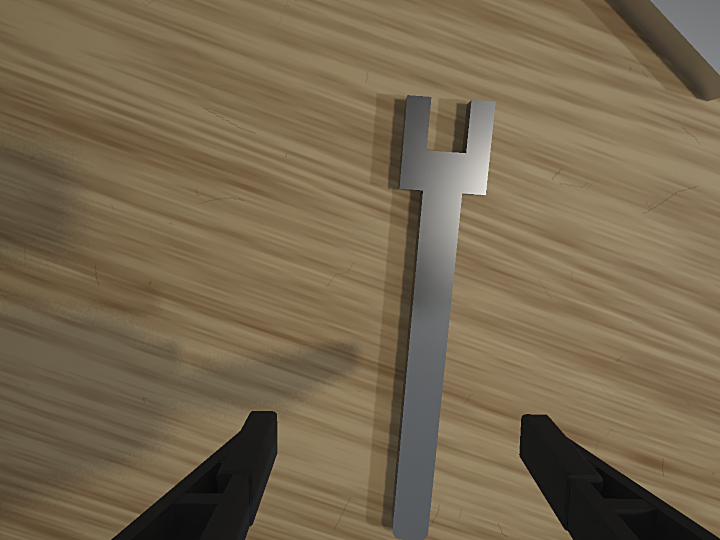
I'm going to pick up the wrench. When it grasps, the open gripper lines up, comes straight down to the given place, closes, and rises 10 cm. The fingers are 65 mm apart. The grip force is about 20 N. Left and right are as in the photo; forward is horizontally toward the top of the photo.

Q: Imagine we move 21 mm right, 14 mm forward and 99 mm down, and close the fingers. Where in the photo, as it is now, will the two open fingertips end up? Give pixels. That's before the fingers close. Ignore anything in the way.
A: [359, 306] and [499, 307]

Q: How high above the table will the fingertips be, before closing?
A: 5 mm

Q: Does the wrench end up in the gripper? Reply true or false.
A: true

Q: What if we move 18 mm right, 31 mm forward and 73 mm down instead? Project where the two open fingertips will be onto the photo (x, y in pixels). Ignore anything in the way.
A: [350, 278] and [509, 279]

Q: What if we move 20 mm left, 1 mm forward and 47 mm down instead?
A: [244, 369] and [422, 371]
